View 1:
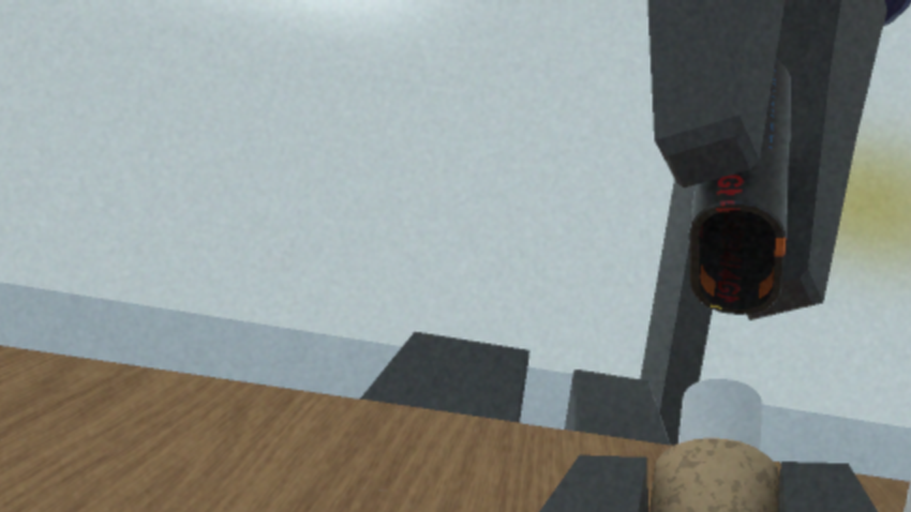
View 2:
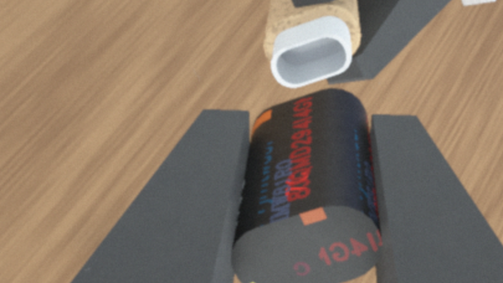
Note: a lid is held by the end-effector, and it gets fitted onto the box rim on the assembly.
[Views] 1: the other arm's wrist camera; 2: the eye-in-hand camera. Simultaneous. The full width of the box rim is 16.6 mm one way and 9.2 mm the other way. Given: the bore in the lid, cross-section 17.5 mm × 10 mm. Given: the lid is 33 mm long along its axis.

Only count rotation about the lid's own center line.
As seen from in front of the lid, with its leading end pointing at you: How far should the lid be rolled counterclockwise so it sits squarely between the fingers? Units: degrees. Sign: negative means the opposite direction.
22
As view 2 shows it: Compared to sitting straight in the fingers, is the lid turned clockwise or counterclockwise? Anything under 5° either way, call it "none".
counterclockwise
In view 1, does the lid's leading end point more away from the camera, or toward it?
toward
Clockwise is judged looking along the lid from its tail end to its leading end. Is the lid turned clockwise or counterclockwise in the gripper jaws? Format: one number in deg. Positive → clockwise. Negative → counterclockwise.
-22
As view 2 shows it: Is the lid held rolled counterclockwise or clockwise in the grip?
counterclockwise
